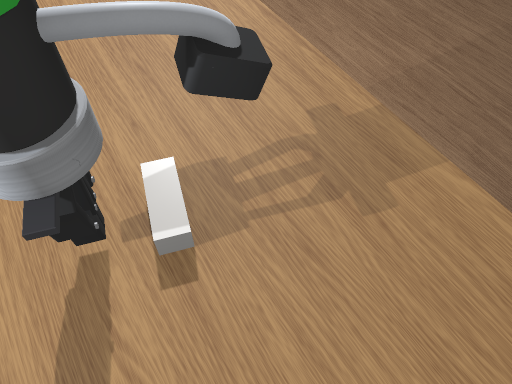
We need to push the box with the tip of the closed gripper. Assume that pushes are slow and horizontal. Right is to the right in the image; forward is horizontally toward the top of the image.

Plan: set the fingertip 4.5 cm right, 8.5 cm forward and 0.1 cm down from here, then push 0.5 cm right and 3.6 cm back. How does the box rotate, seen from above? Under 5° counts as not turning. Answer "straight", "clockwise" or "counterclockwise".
straight
